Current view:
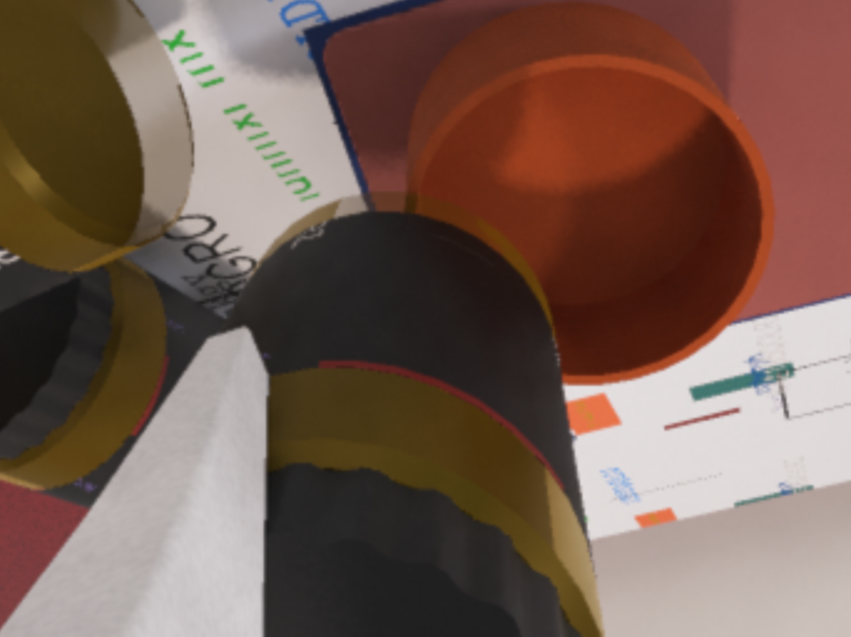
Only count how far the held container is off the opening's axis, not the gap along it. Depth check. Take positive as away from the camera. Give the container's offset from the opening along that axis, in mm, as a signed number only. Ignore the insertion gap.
+18.1
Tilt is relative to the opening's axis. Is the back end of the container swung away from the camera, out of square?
No
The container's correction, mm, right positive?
36.7 mm
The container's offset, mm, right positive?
-36.7 mm
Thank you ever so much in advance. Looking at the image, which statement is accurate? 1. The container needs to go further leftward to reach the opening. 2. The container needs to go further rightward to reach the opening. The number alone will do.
2
